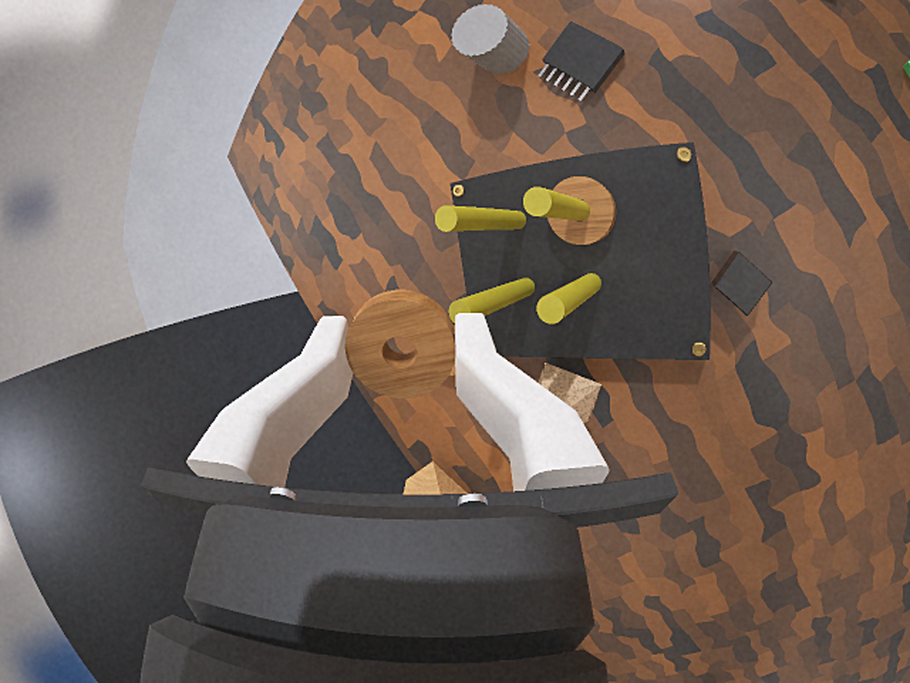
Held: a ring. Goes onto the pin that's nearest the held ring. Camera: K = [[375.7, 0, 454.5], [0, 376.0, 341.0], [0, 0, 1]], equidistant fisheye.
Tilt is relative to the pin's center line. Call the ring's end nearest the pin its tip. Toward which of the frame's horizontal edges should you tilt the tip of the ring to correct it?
Toward the bottom edge
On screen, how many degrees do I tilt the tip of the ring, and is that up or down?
21.7°, down
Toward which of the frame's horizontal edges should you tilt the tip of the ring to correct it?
Toward the bottom edge
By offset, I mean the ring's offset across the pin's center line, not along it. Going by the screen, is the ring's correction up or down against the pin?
The correction is up on the screen.
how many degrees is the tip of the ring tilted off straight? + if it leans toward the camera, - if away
-27.2°
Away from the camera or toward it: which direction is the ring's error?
Away from the camera.
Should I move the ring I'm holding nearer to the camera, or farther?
I should move it nearer.
